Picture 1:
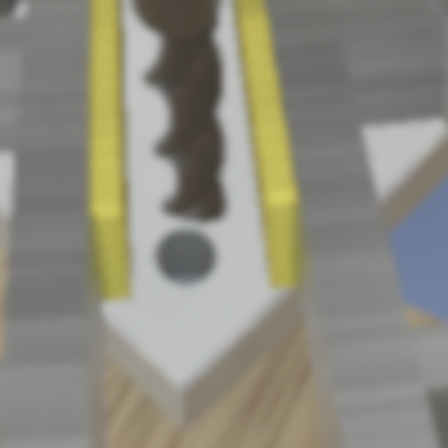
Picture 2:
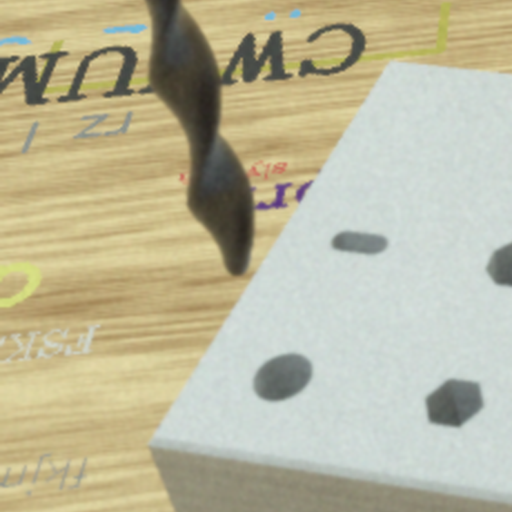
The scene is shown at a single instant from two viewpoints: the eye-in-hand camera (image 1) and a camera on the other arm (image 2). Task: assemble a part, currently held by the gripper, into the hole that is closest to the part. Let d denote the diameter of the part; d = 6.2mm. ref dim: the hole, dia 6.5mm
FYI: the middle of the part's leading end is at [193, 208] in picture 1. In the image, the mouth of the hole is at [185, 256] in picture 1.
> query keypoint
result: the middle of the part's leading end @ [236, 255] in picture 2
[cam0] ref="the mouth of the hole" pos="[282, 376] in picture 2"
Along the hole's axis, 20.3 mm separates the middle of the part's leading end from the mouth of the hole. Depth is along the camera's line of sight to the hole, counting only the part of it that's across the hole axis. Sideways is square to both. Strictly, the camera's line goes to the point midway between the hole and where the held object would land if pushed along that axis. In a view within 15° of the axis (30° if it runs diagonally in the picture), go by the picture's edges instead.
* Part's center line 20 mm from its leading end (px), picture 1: [187, 133]
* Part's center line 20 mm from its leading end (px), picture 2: [192, 104]
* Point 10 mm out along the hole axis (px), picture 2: [262, 315]
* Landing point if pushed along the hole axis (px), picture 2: [279, 385]
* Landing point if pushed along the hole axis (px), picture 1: [194, 263]
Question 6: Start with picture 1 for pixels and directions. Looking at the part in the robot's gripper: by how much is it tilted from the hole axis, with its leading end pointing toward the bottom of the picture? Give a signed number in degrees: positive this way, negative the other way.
1
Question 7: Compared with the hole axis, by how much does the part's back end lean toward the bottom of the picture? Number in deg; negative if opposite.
-1
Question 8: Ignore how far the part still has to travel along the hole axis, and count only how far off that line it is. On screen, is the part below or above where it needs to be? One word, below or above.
below
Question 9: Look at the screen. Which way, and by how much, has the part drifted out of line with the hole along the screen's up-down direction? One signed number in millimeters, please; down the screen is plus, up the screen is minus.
+0.7 mm
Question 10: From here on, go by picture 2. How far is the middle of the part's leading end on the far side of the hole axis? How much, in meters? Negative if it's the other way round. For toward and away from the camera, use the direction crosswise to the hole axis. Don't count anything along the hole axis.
-0.0010
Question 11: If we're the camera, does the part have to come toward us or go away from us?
away from us
